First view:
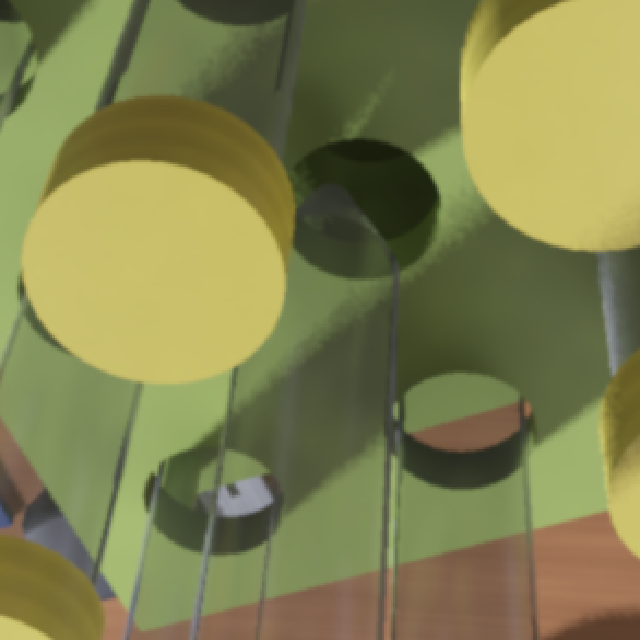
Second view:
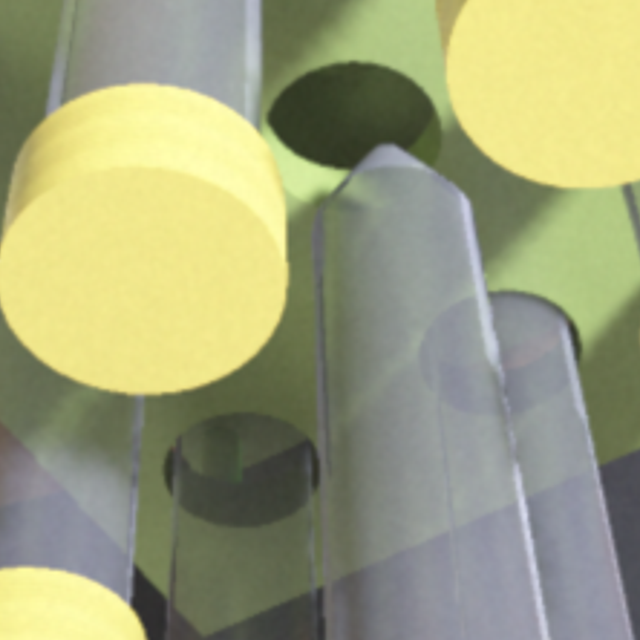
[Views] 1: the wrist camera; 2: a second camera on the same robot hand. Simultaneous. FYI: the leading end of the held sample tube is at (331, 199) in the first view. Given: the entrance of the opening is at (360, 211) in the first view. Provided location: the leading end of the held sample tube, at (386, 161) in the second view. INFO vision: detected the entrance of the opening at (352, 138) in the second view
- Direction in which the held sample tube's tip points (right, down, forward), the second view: [-0.07, -0.55, 0.83]
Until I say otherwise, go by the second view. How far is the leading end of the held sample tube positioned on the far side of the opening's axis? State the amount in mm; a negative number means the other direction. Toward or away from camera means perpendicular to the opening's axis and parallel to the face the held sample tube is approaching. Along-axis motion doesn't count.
+2.1
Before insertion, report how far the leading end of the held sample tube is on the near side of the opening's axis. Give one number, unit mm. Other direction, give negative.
-2.1
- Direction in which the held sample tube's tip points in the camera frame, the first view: [0.07, -0.66, 0.75]
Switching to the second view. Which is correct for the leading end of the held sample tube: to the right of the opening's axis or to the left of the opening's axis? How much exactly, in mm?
3.1 mm right
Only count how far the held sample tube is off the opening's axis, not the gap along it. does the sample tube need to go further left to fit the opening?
yes
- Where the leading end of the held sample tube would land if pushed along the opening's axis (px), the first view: (332, 192)
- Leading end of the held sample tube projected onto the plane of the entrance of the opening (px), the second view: (385, 153)
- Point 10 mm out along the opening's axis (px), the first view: (356, 261)
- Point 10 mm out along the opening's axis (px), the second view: (357, 197)
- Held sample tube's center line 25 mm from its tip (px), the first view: (316, 350)
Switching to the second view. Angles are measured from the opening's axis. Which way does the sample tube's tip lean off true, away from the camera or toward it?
Away
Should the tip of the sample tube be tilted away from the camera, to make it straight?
No
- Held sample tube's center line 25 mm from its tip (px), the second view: (401, 306)
